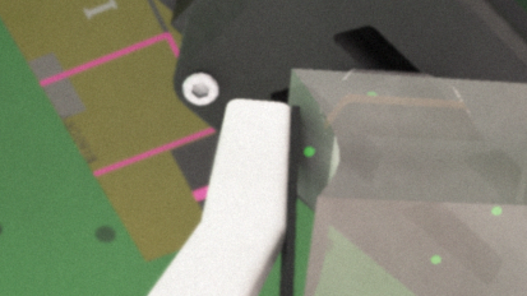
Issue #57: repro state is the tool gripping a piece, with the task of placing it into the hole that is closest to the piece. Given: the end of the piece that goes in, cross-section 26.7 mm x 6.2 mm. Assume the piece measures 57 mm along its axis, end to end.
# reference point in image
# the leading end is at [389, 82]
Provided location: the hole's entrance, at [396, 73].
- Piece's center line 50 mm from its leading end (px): [455, 239]
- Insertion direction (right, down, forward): [-0.07, -0.42, 0.90]
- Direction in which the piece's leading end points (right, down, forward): [-0.13, -0.41, 0.90]

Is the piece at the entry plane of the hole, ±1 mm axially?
Yes
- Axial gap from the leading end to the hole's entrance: 0.6 mm
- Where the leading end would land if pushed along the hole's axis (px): [388, 80]

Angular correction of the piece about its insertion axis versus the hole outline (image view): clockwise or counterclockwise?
clockwise

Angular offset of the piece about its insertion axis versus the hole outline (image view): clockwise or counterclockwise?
counterclockwise

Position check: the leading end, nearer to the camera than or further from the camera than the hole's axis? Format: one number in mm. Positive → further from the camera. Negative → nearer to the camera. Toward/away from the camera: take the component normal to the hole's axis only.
0.9

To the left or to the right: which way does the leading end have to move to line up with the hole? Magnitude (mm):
Right, 1.7 mm

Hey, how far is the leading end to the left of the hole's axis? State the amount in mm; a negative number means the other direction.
1.7

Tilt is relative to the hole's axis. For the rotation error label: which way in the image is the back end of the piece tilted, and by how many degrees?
Right, 3°

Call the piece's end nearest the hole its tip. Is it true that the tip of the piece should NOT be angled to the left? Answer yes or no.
yes
